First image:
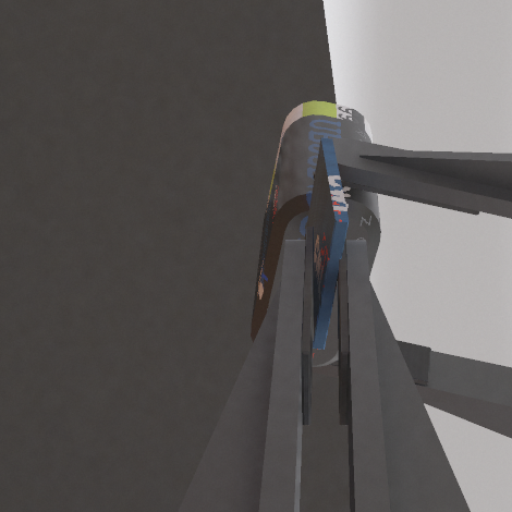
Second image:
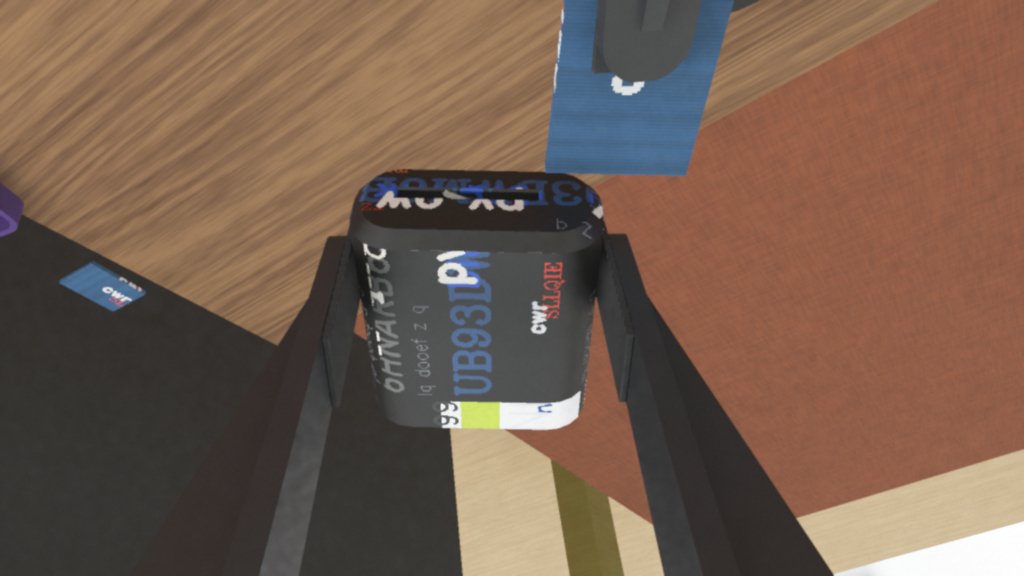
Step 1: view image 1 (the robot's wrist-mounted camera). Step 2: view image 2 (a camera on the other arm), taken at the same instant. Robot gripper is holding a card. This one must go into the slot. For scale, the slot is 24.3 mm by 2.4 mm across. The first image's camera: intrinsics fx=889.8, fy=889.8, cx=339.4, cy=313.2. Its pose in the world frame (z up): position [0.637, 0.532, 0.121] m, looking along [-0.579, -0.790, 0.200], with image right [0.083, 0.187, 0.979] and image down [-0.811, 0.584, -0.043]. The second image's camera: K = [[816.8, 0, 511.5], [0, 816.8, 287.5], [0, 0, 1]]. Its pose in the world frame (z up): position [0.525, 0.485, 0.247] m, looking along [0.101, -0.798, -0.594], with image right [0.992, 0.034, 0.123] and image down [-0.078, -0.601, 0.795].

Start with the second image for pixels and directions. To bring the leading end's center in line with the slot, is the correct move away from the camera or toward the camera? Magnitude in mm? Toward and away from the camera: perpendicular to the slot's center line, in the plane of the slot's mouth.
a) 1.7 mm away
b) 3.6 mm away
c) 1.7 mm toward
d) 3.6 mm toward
d
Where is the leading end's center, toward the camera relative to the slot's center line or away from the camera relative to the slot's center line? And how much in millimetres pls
3.6 mm away
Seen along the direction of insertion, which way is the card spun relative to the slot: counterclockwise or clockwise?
It's spun counterclockwise.
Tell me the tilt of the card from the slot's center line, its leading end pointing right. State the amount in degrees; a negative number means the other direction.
-3
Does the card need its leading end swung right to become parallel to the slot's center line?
Yes
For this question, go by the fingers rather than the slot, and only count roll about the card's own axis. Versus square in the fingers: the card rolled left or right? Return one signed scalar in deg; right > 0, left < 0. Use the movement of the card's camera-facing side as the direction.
-9
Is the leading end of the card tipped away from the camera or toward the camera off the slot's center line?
Away
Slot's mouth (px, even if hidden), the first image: (304, 297)
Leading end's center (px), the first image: (316, 197)
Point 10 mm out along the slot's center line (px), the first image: (303, 326)
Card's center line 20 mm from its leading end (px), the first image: (324, 250)
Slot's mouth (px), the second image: (467, 193)
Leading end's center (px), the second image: (615, 171)
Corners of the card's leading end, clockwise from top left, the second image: (544, 165), (683, 169), (685, 176), (545, 173)
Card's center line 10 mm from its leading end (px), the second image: (624, 122)
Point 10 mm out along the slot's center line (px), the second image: (466, 143)
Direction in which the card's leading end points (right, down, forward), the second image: [-0.06, 0.68, 0.73]
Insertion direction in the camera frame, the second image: [-0.01, 0.73, 0.68]
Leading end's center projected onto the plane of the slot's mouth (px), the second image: (613, 187)
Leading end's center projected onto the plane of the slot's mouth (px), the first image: (316, 189)
